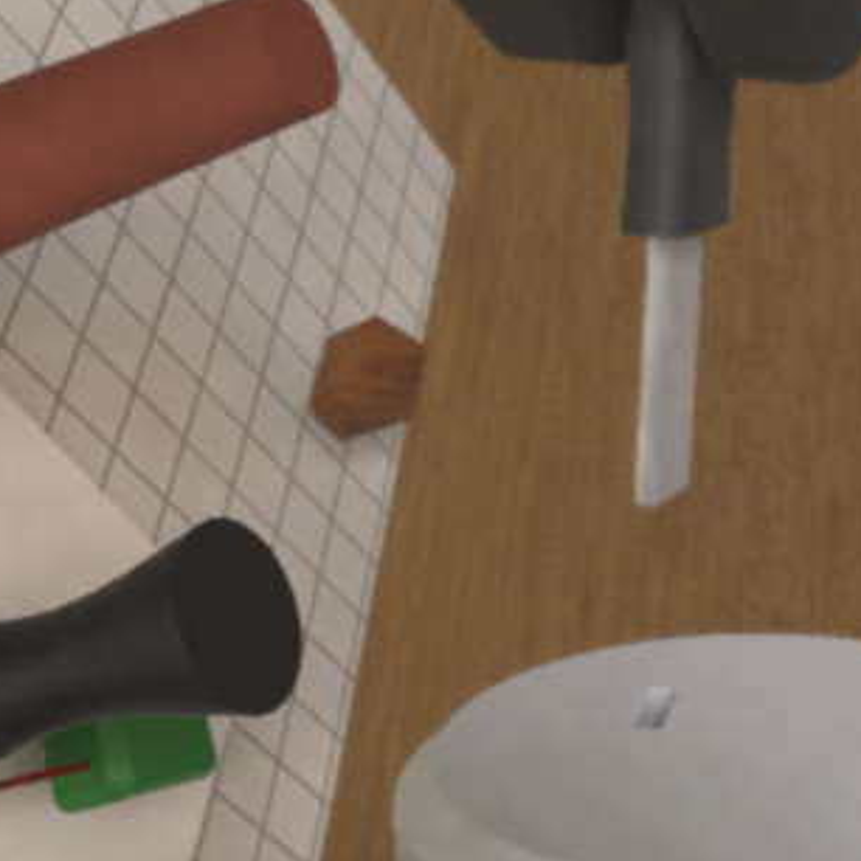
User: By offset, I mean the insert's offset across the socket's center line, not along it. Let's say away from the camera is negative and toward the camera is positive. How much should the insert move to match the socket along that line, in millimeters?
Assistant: -5.4 mm

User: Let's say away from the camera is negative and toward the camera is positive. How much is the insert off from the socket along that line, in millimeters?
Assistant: +5.4 mm

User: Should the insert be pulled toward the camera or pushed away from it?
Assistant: pushed

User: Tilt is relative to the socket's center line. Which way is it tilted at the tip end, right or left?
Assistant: left

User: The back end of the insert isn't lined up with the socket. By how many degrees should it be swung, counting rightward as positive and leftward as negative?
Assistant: -4°

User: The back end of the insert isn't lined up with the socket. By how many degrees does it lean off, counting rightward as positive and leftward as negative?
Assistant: +4°
